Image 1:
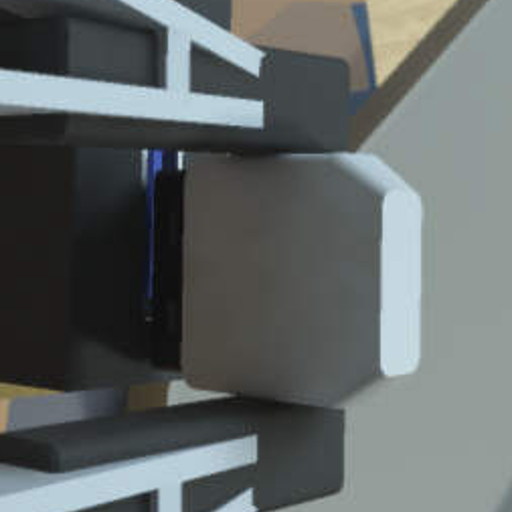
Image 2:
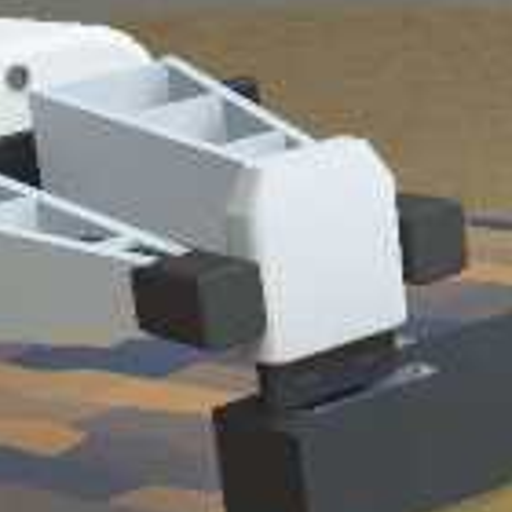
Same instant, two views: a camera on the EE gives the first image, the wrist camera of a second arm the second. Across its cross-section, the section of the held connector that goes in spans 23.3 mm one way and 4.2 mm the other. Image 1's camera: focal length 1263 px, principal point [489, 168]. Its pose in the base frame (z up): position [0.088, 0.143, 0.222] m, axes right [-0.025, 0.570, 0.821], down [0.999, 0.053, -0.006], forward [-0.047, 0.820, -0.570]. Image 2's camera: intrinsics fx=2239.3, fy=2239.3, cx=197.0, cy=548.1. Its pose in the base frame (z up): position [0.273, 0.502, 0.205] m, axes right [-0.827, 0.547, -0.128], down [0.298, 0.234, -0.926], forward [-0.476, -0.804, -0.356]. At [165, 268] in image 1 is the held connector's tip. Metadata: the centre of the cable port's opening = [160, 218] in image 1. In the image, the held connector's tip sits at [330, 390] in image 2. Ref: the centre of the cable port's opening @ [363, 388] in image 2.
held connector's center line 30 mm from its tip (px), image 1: [360, 280]
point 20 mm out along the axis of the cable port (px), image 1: [284, 221]
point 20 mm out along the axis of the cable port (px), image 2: [349, 257]
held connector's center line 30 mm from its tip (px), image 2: [308, 189]
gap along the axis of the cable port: 1.2 mm
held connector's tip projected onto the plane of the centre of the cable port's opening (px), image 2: [331, 398]
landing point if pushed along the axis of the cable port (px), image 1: [157, 268]
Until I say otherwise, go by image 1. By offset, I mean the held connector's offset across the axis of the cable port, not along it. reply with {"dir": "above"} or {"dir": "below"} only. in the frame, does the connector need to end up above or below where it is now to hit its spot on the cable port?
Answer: {"dir": "above"}
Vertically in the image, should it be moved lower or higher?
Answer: Higher
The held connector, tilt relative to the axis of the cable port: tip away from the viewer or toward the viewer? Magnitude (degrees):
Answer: 0°
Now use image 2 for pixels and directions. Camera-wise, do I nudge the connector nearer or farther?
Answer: farther
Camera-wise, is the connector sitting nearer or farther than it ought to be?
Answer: nearer
